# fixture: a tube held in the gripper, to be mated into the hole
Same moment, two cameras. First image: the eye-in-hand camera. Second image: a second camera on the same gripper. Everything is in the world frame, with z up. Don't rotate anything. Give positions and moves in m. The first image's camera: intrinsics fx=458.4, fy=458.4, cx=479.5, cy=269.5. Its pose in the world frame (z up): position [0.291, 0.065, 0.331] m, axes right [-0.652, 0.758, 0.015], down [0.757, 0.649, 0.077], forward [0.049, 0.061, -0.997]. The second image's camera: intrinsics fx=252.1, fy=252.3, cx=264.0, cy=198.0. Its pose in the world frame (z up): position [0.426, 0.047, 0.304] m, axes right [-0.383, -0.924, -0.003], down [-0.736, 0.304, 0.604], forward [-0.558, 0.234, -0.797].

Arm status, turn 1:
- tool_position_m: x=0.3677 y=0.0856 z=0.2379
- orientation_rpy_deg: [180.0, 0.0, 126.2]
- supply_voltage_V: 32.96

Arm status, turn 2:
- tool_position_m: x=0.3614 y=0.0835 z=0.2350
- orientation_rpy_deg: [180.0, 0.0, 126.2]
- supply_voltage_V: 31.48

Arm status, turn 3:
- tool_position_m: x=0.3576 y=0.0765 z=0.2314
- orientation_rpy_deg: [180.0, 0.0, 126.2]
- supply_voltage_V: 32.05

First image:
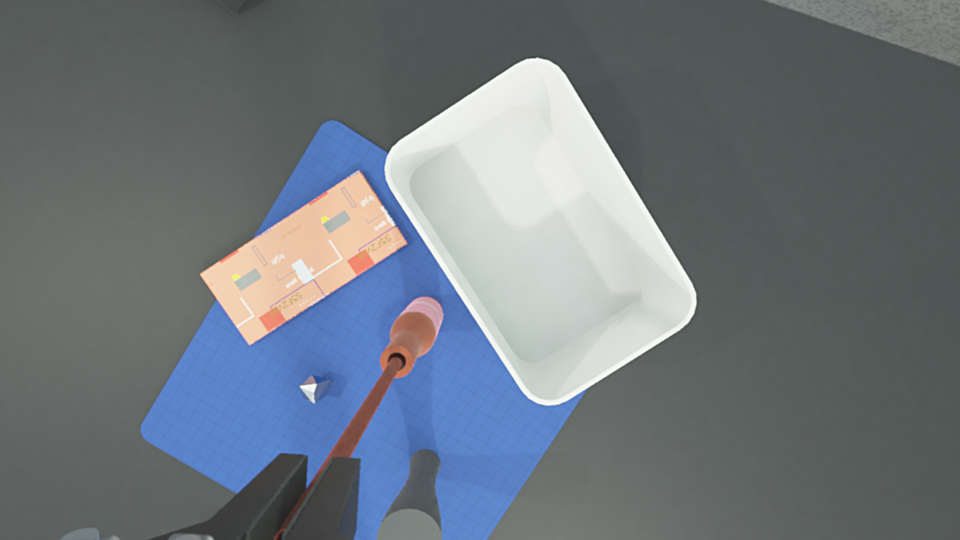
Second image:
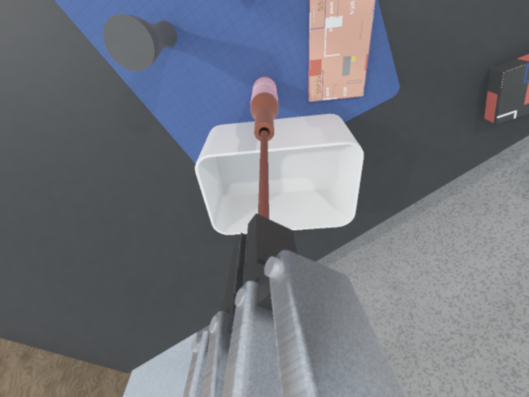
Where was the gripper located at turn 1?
x=0.3677 y=0.0856 z=0.2379
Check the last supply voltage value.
32.05 V
